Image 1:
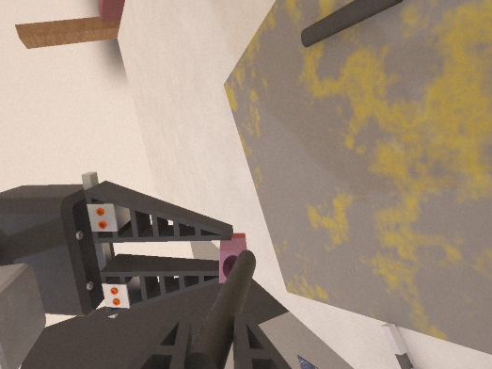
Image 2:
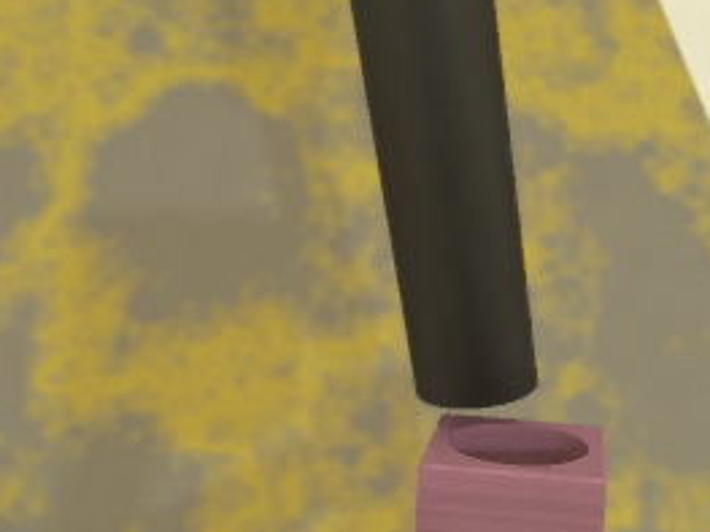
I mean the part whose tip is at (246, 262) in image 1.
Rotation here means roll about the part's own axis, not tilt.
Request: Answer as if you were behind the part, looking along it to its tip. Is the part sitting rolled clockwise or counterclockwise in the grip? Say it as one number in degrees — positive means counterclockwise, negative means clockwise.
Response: -1
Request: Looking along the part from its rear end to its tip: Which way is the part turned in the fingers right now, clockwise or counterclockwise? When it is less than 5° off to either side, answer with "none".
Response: none
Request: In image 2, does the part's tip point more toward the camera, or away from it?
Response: away
